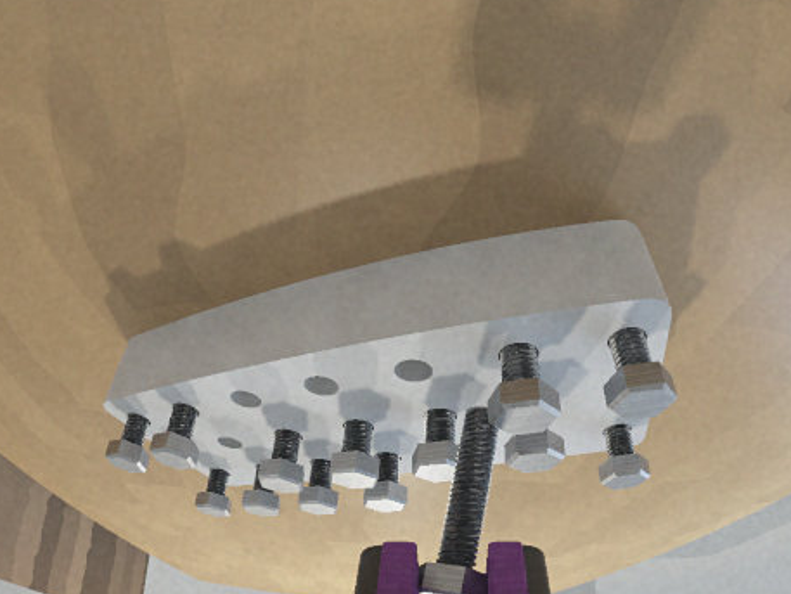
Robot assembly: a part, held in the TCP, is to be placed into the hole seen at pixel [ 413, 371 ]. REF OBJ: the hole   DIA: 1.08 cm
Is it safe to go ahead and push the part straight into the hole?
Not yet. Tilt the part's rear end 11° to the right, pivoting on its tip. Shift the part 0.0191 m to the left and 0.0040 m nearer to the camera. Then push it straight in.
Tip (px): (483,414)
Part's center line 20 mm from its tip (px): (470,483)
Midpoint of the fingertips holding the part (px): (452,564)
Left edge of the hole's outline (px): (393,371)
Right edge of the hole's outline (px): (433,371)
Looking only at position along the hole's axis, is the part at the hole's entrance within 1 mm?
No
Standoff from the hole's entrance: 0.0113 m
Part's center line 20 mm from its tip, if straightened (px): (485,484)
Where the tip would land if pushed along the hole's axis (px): (481,379)
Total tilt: 11°
